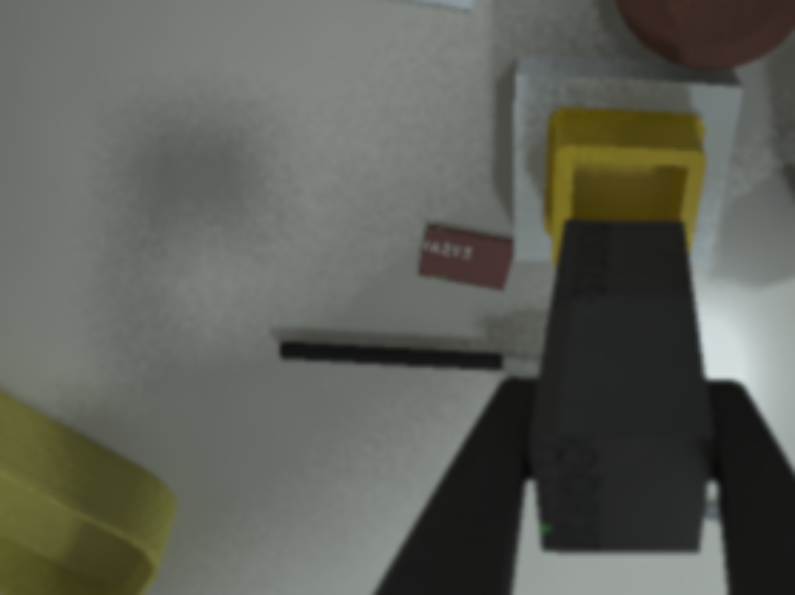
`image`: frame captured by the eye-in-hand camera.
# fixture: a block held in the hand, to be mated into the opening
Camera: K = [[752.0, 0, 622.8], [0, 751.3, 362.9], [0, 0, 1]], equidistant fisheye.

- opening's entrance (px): (626, 211)
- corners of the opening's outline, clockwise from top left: (573, 161), (688, 166), (673, 257), (568, 254)
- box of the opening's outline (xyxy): [568, 161, 688, 257]
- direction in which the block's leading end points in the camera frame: [0.01, -0.60, 0.80]
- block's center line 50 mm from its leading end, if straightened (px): (653, 502)
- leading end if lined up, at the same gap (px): (643, 328)

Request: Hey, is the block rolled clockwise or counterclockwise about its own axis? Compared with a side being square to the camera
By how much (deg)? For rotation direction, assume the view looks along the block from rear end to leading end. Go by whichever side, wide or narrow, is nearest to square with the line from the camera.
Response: 0°

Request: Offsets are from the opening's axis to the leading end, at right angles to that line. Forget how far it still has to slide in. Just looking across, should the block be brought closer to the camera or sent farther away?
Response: farther away

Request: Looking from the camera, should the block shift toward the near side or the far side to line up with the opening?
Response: Far side

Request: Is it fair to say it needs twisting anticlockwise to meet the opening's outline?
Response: No

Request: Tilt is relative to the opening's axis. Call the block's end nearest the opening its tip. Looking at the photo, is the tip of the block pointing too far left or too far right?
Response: It's pointing too far right.

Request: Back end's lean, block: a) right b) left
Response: b

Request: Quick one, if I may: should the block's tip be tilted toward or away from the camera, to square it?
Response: Toward
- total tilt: 9°
